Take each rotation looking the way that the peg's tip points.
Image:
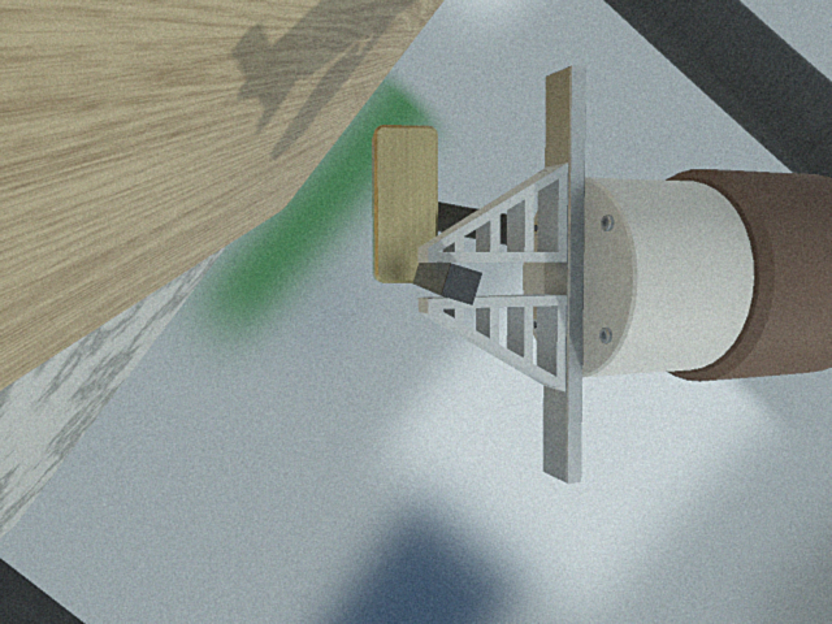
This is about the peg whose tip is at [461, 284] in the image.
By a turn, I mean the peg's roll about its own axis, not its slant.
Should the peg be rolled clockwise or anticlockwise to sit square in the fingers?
clockwise
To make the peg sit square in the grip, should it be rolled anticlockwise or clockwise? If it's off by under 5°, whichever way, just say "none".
clockwise
